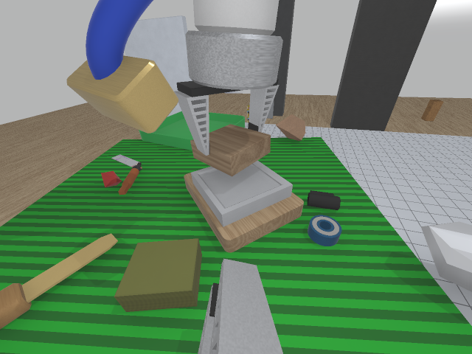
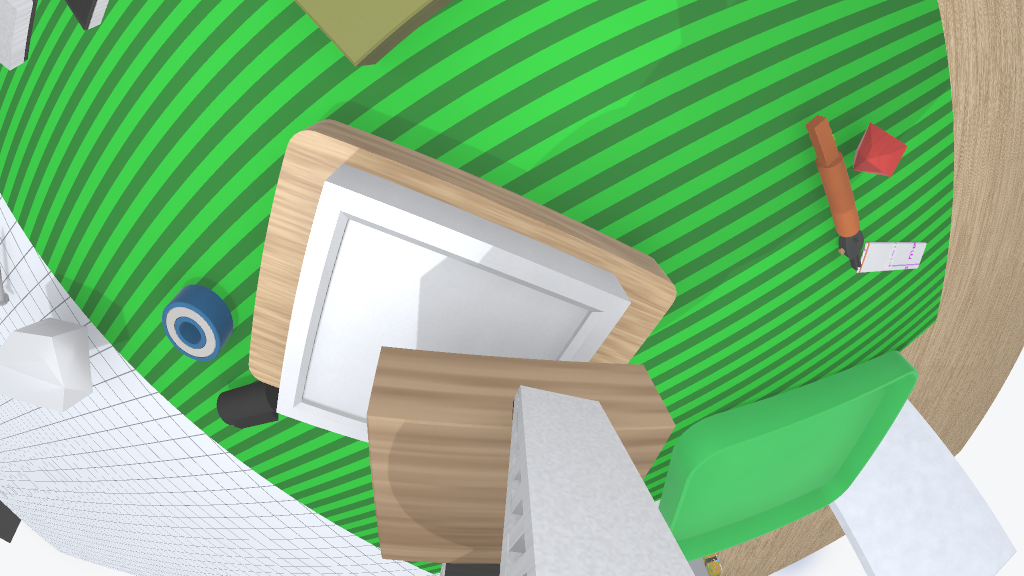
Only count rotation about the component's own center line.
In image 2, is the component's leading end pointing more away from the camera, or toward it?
away
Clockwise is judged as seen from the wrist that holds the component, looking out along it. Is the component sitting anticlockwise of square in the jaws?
yes
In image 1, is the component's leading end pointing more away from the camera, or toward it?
away
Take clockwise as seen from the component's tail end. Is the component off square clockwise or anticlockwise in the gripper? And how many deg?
7° anticlockwise
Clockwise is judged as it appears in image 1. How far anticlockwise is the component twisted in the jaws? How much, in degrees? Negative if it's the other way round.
7
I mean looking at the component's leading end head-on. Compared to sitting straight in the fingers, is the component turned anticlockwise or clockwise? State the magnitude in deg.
7° clockwise
